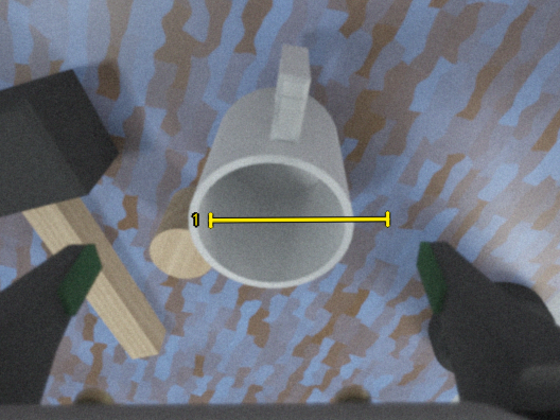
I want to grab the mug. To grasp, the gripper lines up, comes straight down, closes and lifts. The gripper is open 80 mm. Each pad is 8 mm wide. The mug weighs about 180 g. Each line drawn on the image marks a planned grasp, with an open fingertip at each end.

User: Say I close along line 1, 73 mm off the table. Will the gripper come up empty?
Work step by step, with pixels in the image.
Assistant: Open fingertips: (210, 220) and (387, 219)
Way in: a finger hits the mug at (200, 236).
Answer: Yes.
